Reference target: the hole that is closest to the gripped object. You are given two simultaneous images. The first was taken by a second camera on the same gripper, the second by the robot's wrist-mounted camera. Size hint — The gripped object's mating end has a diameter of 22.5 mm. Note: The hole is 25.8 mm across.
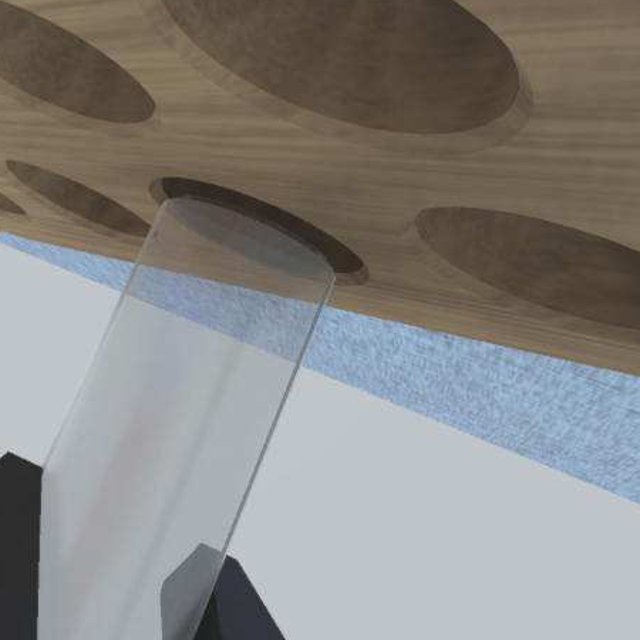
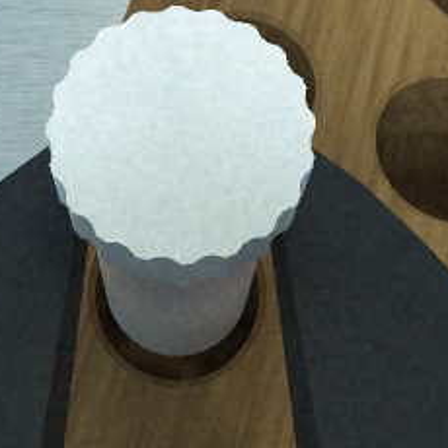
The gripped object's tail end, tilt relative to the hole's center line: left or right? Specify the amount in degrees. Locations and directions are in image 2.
0°

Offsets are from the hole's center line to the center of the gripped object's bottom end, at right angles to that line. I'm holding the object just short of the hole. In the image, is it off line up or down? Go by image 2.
up

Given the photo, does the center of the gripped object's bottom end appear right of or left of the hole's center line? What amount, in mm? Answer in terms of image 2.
0.1 mm left

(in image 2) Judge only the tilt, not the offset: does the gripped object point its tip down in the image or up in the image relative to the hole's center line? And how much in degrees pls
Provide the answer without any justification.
0°
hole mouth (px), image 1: (255, 233)
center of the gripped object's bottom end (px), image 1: (249, 235)
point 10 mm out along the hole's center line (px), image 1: (223, 309)
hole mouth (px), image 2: (177, 289)
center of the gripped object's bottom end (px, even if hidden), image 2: (176, 280)
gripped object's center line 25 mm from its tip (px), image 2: (178, 235)
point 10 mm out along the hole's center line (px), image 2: (177, 273)
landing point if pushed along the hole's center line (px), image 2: (176, 280)
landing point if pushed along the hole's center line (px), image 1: (250, 234)
